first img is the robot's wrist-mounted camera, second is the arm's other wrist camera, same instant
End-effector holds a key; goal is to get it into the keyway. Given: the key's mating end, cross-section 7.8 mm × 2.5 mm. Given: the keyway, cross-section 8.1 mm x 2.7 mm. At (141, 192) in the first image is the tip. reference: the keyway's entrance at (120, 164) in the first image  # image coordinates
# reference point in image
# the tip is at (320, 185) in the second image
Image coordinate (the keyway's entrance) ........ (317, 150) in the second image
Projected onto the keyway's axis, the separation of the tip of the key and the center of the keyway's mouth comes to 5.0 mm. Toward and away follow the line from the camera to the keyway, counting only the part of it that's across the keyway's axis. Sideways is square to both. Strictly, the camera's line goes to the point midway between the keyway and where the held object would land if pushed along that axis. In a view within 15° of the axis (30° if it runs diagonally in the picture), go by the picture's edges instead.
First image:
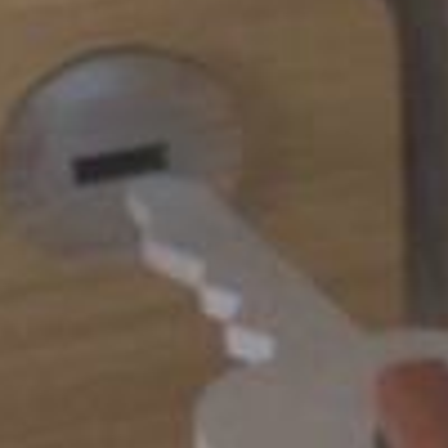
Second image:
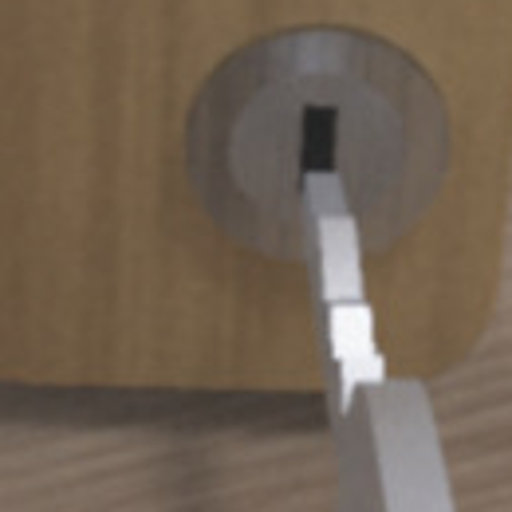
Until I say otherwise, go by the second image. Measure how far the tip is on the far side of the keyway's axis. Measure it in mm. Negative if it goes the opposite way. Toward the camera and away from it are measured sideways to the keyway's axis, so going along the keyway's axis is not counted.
0
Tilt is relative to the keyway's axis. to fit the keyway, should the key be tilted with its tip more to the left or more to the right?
right
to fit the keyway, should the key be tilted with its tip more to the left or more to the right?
right
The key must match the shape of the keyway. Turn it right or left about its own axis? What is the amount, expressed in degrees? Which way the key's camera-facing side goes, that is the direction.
0 deg
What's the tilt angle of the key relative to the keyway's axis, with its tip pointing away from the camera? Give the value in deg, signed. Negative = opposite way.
-4
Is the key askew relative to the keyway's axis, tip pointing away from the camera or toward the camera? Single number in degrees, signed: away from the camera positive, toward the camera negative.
-4
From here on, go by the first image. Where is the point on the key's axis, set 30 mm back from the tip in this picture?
(323, 371)
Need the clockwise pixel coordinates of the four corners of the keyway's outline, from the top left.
(71, 159), (166, 141), (169, 169), (74, 187)
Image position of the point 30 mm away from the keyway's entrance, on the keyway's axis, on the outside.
(265, 358)
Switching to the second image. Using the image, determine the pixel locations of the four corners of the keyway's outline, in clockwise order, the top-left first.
(302, 104), (338, 105), (332, 195), (297, 194)
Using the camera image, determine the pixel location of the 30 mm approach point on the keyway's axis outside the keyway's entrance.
(339, 396)
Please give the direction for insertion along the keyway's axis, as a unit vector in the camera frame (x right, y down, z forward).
[-0.01, -0.40, 0.92]
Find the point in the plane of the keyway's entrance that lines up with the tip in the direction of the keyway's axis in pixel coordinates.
(317, 150)
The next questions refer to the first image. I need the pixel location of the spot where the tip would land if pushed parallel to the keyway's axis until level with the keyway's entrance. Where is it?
(120, 164)
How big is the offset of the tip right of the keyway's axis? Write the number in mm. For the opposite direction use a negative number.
0
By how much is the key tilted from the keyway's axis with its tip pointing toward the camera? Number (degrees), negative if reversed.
-1
